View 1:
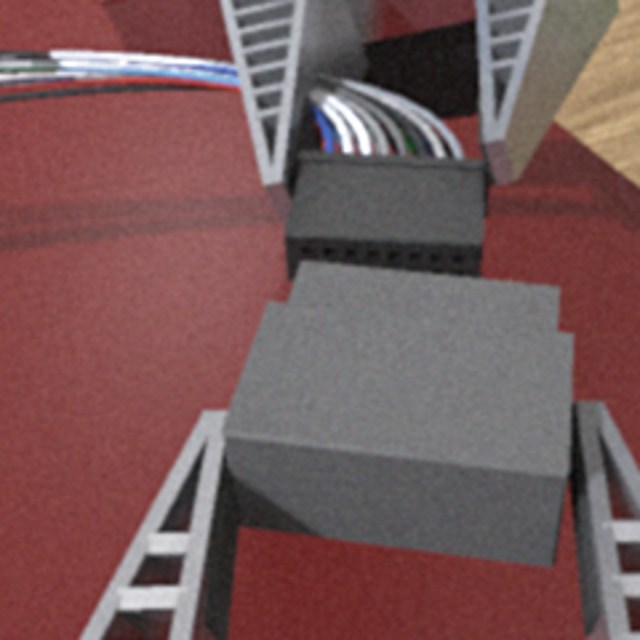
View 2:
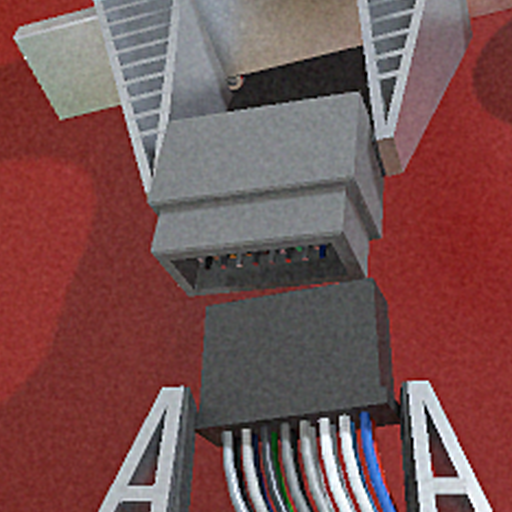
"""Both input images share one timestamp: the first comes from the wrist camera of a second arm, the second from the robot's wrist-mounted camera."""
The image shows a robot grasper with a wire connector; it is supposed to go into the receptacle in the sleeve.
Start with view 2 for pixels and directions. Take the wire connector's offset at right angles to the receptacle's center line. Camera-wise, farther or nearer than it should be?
Nearer
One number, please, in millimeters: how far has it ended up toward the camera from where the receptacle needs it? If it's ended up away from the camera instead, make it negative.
+3 mm
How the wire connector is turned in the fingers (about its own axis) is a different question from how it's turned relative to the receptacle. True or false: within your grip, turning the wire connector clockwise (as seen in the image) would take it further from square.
False
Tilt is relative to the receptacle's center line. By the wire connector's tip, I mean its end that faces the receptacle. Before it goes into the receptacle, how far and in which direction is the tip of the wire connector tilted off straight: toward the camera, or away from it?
2° toward the camera
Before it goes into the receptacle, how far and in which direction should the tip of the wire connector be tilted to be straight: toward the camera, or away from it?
2° away from the camera
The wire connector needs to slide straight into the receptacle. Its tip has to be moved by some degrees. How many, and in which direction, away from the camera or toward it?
2 degrees, away from the camera.
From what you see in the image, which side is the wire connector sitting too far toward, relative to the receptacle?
The right
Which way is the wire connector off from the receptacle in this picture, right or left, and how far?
Right, 6 mm
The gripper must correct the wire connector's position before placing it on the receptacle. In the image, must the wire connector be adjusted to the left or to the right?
To the left
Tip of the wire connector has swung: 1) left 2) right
1
